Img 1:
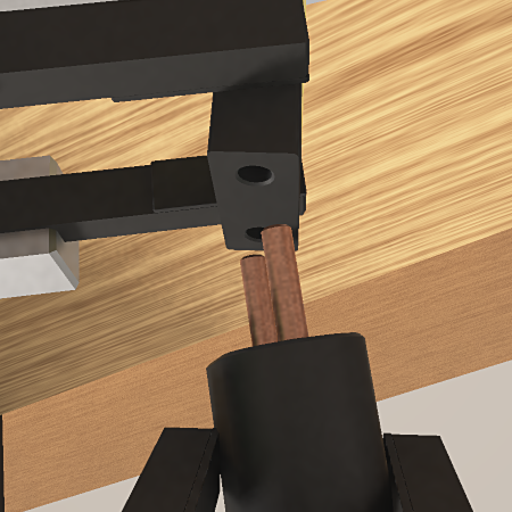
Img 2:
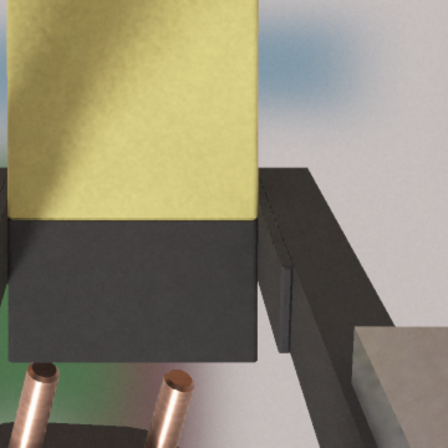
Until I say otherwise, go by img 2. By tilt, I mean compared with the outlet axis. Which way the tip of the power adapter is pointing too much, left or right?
It points too much to the right.
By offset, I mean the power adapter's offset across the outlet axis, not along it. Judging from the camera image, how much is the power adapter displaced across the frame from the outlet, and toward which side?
2.5 mm toward the left
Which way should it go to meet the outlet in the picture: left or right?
Right
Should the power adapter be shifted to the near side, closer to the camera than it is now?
Yes
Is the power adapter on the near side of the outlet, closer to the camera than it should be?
No
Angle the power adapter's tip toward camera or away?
away
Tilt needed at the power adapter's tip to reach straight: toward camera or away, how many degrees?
Away, 11°
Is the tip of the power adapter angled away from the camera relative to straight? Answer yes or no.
no
